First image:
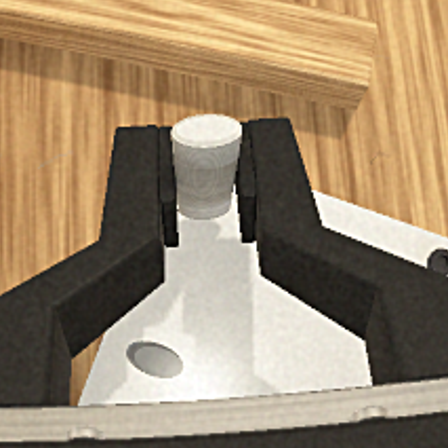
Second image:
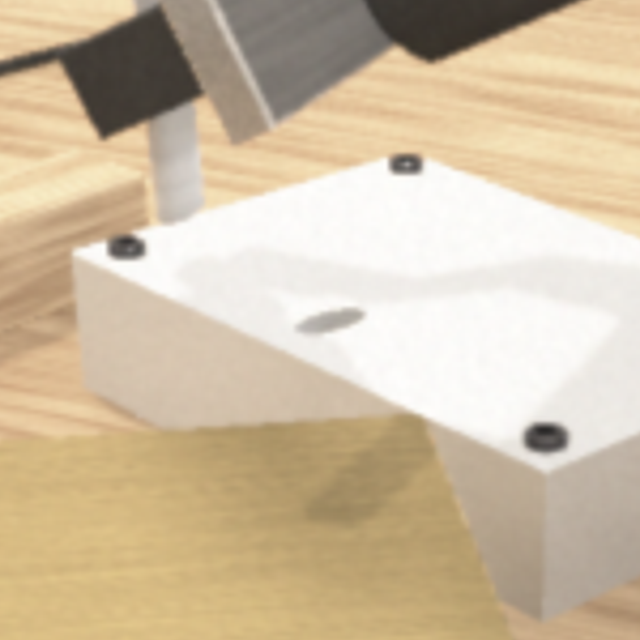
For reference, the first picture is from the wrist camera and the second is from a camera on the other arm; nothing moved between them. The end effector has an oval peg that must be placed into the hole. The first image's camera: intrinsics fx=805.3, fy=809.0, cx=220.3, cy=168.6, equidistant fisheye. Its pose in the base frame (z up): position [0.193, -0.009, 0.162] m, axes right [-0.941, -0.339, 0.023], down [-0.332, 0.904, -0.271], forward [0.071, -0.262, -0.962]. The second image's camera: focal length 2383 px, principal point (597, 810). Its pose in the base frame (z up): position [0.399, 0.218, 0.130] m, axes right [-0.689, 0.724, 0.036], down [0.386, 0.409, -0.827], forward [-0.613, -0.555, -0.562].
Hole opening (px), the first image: (154, 359)
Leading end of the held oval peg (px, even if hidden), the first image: (204, 208)
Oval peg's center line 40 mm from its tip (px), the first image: (206, 133)
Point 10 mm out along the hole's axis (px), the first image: (151, 357)
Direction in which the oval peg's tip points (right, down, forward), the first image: [-0.03, 0.32, 0.95]
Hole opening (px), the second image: (331, 320)
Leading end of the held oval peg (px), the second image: (181, 216)
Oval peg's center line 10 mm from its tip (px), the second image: (173, 144)
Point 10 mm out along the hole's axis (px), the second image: (329, 249)
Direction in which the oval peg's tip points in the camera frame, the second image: [0.00, 0.84, 0.54]
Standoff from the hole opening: 6.2 mm
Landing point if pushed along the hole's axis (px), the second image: (183, 258)
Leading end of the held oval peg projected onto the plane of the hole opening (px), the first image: (204, 215)
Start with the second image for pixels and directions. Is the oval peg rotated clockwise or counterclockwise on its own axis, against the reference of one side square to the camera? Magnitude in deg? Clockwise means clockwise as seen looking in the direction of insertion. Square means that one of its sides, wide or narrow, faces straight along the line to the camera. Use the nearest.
Clockwise, 30°
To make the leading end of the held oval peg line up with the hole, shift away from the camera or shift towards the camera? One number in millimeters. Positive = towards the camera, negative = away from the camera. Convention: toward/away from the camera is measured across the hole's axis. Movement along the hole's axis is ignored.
23.1
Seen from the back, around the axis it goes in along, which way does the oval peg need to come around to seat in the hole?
Clockwise
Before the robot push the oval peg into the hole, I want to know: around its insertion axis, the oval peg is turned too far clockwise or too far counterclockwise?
Too far counterclockwise
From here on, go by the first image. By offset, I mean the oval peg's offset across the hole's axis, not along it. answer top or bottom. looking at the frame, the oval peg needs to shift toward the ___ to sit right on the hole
bottom
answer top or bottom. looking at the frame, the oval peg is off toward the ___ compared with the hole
top
